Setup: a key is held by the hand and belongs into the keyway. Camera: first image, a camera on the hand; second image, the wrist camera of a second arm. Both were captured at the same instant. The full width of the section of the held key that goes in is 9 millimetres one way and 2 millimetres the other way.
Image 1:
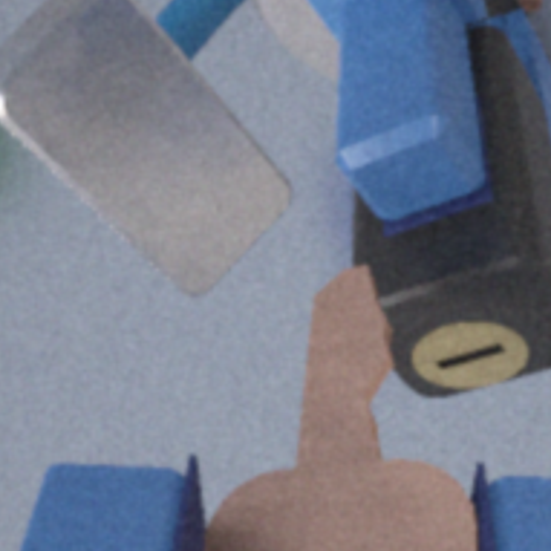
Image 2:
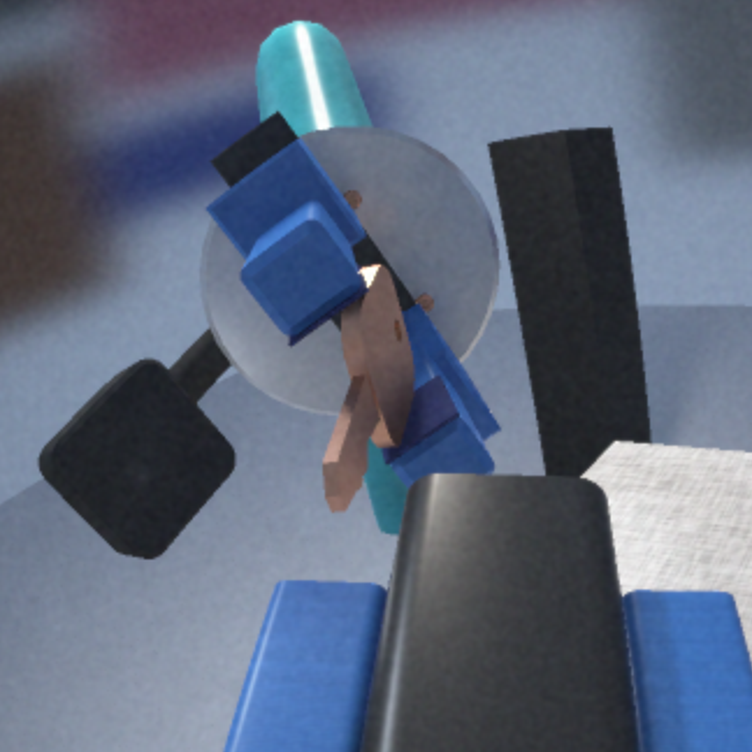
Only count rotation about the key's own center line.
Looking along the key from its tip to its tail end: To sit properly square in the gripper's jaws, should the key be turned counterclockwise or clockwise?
counterclockwise
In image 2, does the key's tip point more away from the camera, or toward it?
toward
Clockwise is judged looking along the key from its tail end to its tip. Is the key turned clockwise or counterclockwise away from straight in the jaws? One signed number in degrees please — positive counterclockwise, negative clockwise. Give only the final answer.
21
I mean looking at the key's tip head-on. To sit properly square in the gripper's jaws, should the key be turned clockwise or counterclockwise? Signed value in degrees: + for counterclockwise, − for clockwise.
21
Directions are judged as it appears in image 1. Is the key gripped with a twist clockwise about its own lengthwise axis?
no
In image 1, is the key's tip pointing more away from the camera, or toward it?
away
